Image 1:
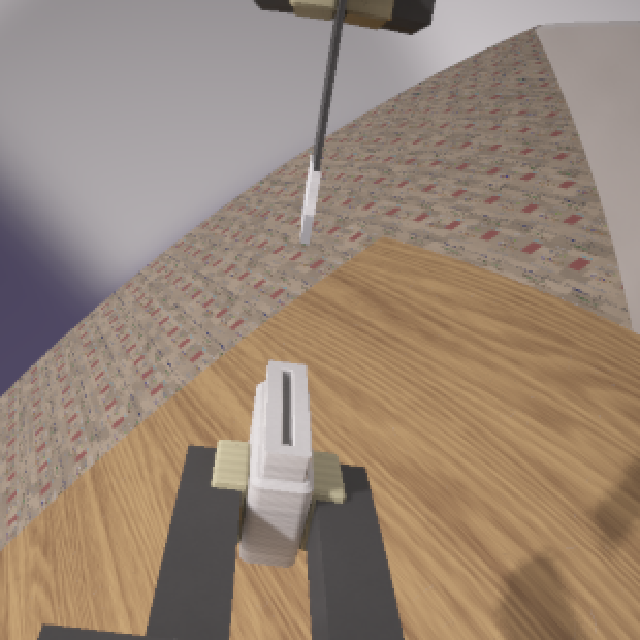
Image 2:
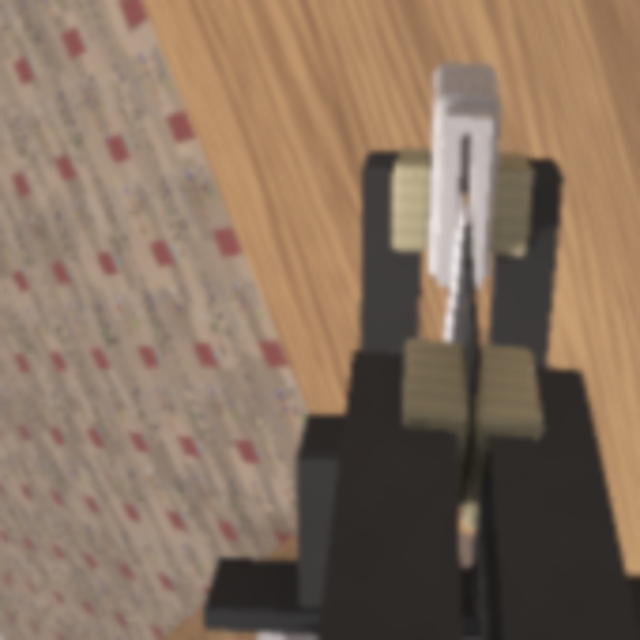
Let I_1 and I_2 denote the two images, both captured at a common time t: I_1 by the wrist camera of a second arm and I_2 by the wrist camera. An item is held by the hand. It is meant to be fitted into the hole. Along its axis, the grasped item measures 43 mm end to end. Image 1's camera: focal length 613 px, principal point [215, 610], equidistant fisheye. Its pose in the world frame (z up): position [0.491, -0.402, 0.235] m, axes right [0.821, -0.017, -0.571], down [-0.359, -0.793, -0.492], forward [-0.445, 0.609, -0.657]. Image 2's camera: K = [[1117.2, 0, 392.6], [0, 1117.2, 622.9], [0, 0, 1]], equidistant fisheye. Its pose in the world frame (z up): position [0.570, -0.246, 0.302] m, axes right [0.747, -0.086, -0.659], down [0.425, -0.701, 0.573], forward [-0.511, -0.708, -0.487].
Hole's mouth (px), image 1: [287, 403]
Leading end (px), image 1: [305, 226]
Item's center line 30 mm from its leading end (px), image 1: [336, 31]
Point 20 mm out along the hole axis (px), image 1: [306, 294]
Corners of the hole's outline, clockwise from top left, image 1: [283, 369], [291, 370], [293, 444], [282, 443]
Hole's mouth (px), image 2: [464, 205]
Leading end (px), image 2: [455, 277]
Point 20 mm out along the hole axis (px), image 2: [465, 264]
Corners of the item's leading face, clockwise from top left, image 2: [460, 193], [469, 194], [451, 355], [442, 354]
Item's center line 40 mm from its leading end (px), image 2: [463, 447]
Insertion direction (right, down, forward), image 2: [0.04, -0.71, 0.70]
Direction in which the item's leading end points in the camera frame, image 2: [0.03, -0.67, 0.74]
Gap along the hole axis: 29.9 mm
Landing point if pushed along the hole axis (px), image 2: [454, 186]
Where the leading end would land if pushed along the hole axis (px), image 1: [278, 392]
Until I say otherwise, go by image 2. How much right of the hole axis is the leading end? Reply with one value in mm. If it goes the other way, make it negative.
-1.4
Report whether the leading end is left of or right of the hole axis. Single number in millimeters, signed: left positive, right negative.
1.4
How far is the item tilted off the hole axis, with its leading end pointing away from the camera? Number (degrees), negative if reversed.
3
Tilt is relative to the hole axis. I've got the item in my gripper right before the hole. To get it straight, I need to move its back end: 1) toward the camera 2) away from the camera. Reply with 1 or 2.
2
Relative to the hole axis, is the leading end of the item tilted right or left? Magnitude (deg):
Left, 1°
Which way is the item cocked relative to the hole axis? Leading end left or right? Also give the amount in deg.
Left, 1°
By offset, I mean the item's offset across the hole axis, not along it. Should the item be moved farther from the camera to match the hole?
Yes
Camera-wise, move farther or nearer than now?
Farther
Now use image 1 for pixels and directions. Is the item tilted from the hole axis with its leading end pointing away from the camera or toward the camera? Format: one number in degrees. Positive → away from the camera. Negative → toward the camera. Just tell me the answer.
-4
